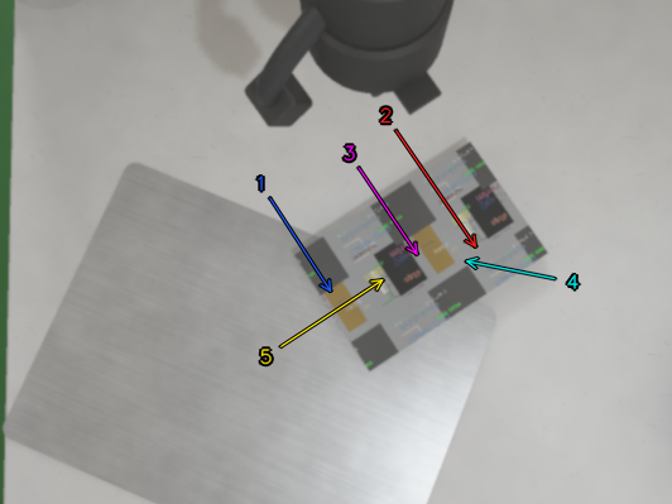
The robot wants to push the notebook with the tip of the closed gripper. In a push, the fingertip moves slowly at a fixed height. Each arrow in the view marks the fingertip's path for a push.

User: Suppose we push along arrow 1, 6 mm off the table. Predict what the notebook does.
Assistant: It slides, and turns counterclockwise by about 20° (seen from above).

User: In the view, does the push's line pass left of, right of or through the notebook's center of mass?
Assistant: Left of it

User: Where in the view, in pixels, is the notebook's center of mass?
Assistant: (420, 255)

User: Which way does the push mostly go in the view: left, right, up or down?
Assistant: down

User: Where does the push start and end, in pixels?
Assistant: From (269, 198) to (330, 290)
